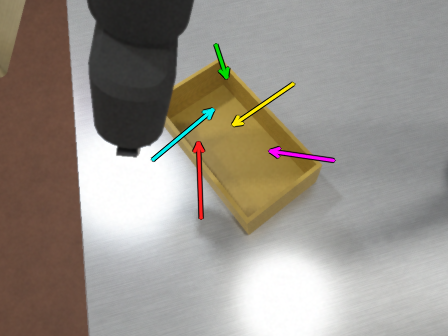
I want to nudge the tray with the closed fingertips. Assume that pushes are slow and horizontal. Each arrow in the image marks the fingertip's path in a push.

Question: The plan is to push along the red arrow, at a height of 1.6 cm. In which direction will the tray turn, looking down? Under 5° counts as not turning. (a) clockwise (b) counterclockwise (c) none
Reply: a
